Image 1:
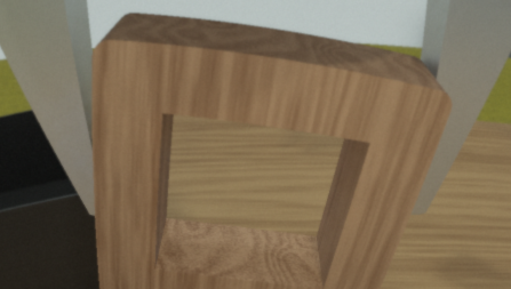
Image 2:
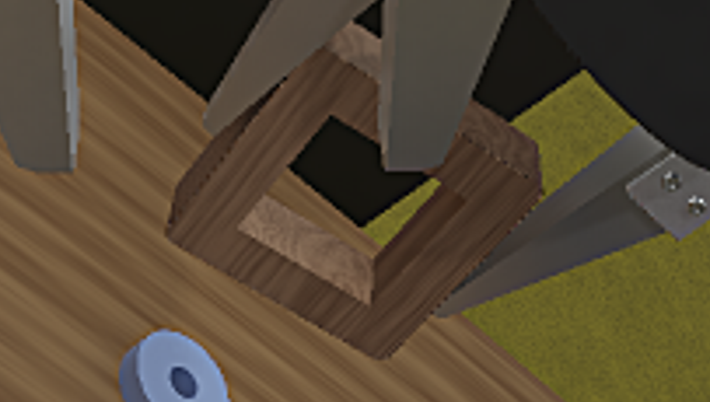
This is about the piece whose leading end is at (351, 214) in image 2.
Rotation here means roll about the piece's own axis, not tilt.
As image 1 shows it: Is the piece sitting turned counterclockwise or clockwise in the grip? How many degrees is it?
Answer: clockwise, 9.1 degrees
